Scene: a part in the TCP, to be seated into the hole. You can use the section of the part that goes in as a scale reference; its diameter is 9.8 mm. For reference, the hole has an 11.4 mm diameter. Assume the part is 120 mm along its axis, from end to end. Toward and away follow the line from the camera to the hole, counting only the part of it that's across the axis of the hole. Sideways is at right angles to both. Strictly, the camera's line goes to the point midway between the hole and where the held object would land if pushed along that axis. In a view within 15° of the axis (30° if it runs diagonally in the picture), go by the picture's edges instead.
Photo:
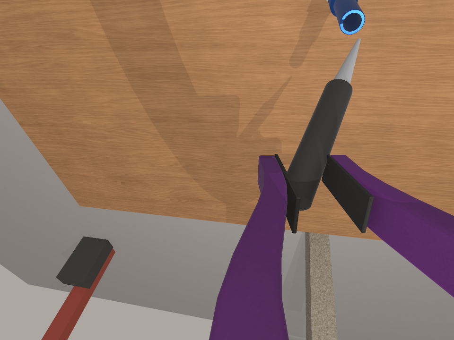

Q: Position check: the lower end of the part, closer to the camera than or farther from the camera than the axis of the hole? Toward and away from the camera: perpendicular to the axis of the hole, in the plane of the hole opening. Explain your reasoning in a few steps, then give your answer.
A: Leading end at (358, 39), hole at (352, 22)
Gap along the axis ≈ 23.9 mm
Pushed straight in, it lands at (353, 27)
Its miss has a component of 5.0 px farther from the camera
Scale that way ≈ 1.47 px/mm
Offset = 5.0 / 1.47 = 3.4 mm
So: Farther

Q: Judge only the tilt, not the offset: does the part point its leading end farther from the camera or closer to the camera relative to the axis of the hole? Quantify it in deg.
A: Closer, 1 degree

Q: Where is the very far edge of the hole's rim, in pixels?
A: (355, 29)

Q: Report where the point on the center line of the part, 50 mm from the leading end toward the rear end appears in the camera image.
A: (337, 91)

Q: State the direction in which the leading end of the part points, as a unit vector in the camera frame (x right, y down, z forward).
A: [0.45, -0.77, 0.46]
